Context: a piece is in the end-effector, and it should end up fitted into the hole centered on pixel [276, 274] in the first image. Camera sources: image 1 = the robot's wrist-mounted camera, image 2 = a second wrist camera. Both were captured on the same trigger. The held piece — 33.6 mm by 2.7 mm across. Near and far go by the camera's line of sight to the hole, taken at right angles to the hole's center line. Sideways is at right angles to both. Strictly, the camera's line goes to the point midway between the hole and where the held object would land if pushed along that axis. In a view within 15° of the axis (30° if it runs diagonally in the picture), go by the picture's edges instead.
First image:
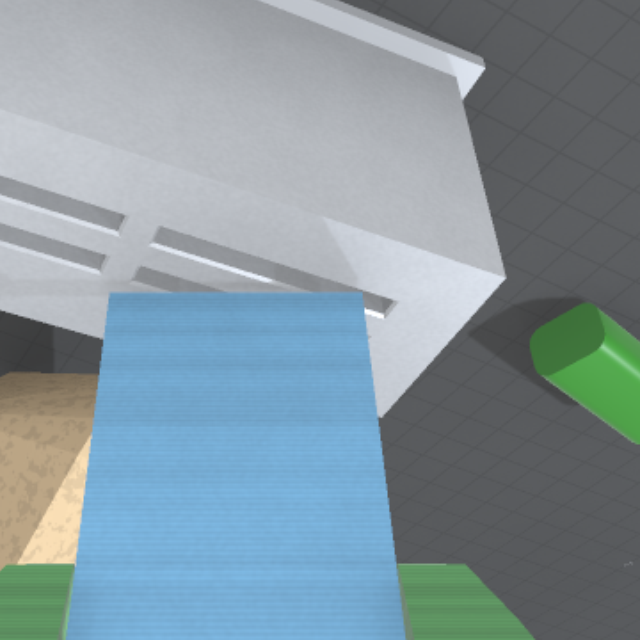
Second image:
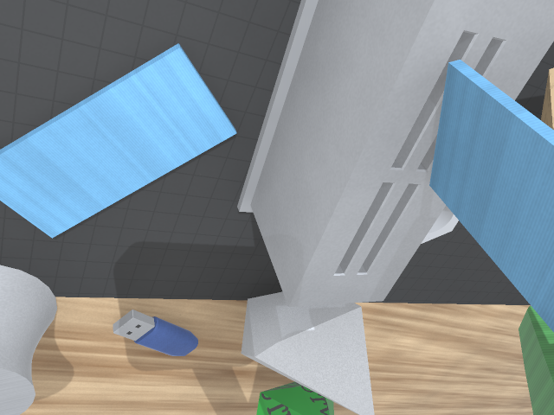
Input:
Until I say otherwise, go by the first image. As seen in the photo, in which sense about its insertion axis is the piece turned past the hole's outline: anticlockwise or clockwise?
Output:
anticlockwise

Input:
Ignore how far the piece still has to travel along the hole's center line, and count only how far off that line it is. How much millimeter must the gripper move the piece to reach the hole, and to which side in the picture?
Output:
5 mm to the right

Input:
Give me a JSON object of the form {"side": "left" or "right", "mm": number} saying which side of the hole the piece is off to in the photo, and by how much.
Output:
{"side": "left", "mm": 5}

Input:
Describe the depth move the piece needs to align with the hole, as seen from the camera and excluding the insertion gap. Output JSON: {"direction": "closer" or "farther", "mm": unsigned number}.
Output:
{"direction": "closer", "mm": 3}

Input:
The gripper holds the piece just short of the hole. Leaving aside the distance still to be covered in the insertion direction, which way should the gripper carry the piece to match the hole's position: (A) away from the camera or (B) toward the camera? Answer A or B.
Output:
B

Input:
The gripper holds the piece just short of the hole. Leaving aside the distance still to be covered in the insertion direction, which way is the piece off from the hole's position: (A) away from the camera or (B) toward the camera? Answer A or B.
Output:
A
